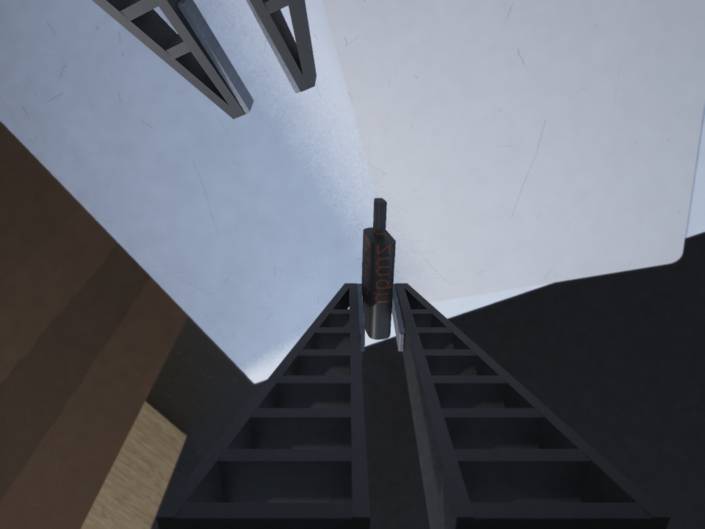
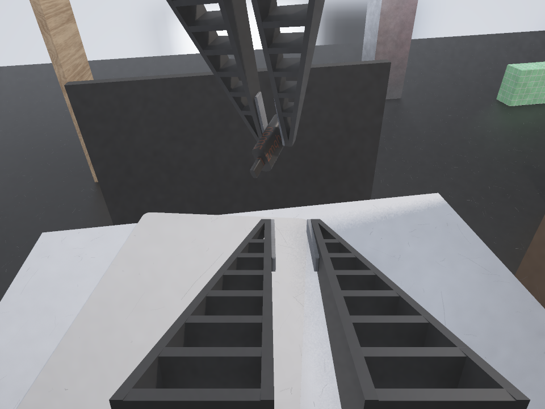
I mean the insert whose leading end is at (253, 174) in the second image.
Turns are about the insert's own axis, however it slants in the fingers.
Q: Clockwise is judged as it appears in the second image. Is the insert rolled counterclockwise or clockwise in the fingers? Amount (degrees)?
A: counterclockwise, 13°
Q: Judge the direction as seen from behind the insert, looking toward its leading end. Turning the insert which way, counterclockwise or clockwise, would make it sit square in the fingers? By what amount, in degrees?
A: counterclockwise, 13°
